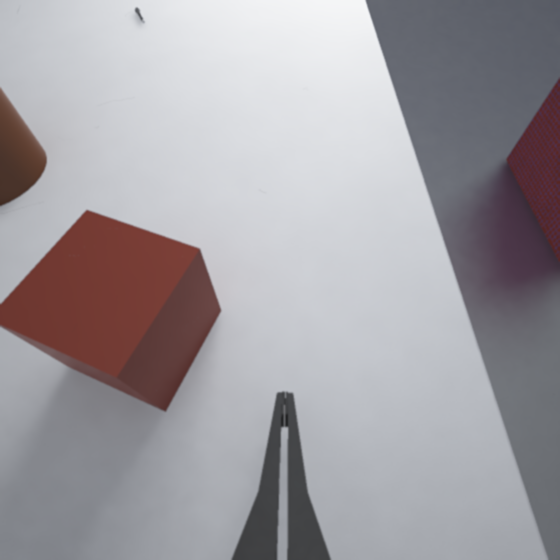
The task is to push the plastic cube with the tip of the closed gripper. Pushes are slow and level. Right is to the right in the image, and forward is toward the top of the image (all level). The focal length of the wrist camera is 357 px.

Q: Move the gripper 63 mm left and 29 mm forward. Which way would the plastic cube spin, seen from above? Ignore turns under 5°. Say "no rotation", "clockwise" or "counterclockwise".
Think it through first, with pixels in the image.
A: The push goes from (285, 397) to (149, 333).
In the image, it goes mostly left.
The center of mass is at (127, 313). Projected to the push's height, it's at (141, 329).
The push's line passes through the center of mass.
Pushing left, through the center of mass, slides it with almost no turn.
Answer: no rotation
